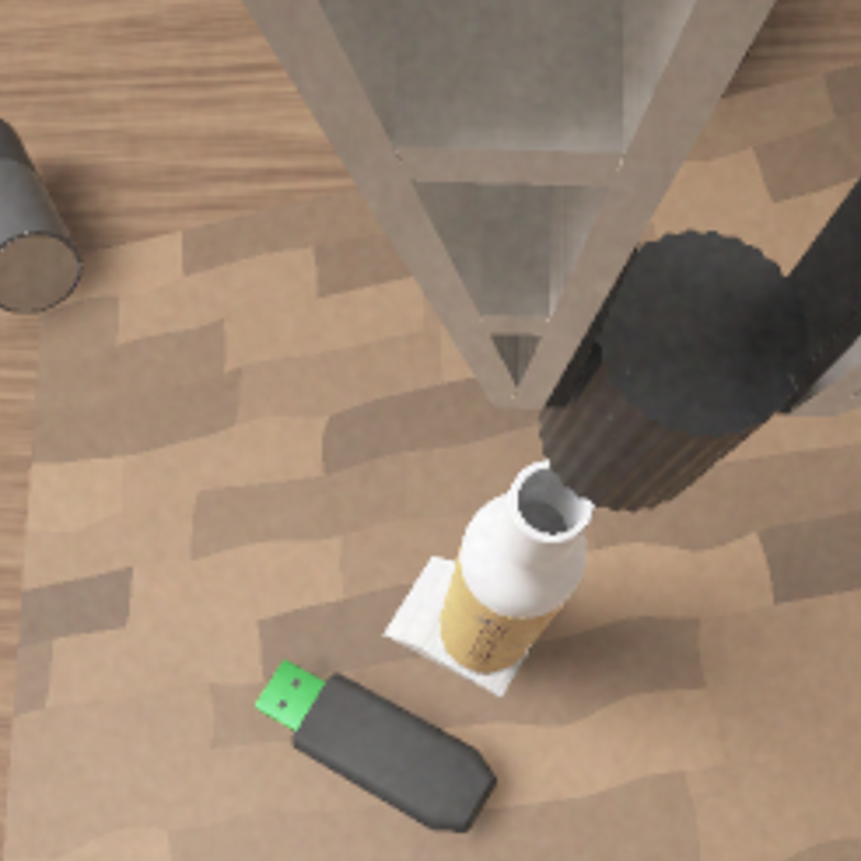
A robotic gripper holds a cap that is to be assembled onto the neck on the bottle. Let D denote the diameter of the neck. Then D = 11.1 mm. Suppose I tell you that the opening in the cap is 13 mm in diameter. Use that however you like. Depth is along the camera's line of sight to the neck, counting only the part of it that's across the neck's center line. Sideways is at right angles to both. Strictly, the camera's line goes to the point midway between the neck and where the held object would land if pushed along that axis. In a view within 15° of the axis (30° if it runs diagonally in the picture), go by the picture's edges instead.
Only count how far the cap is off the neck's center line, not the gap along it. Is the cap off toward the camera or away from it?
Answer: away
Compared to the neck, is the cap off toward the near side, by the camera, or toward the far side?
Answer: Toward the far side, 1.8 mm.
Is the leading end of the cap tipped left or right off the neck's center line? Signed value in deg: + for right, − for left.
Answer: -3
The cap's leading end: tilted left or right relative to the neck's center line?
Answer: left
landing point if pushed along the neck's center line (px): x=579, y=500
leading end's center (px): x=623, y=427
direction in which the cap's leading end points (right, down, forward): [-0.06, 0.14, 0.99]
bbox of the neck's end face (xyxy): [509, 460, 594, 542]
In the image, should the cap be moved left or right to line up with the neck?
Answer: Left
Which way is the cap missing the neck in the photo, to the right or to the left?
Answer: It's missing it to the right.
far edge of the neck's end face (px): x=572, y=465
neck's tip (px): x=552, y=500
